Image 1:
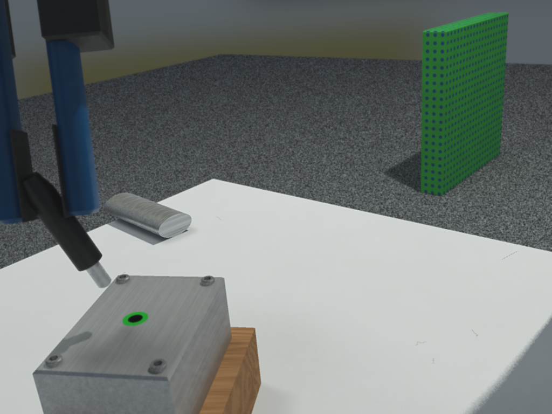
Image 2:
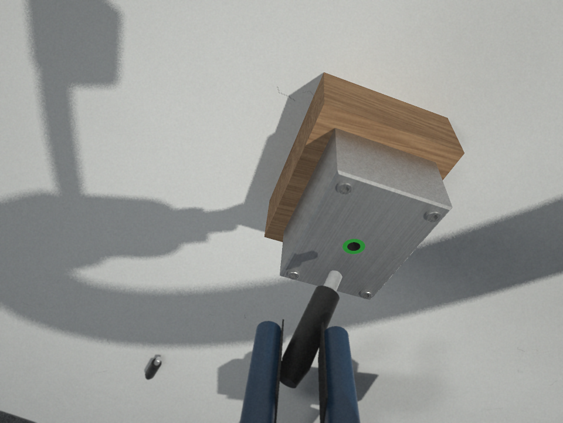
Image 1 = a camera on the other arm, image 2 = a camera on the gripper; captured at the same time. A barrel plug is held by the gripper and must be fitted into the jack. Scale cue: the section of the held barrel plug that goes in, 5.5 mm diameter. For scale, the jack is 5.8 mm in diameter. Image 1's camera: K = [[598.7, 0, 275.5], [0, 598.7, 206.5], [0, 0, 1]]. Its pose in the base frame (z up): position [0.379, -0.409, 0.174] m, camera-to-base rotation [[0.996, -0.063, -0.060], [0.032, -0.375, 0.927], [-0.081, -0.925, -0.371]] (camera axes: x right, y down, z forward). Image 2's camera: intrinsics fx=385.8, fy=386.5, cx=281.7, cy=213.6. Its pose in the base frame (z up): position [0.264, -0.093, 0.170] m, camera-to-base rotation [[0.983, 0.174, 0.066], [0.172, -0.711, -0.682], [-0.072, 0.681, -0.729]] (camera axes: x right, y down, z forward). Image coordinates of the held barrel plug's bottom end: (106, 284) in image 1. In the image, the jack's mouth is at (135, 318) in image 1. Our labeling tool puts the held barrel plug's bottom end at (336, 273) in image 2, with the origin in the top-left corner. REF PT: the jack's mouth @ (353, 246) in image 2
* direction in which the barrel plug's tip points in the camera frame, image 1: [0.43, 0.81, 0.41]
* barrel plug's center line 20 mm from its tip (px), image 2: (318, 312)
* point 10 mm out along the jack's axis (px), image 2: (355, 264)
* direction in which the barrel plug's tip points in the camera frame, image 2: [0.43, -0.64, 0.64]
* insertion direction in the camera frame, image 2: [0.07, -0.68, 0.73]
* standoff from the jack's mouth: 16 mm
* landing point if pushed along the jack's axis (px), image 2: (335, 245)
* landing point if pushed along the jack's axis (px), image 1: (114, 321)

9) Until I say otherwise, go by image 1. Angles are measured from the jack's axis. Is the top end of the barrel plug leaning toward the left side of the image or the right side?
Left side

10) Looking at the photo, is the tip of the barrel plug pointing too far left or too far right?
It's pointing too far right.

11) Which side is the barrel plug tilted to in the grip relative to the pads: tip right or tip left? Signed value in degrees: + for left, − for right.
-21

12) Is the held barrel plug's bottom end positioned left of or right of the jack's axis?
left
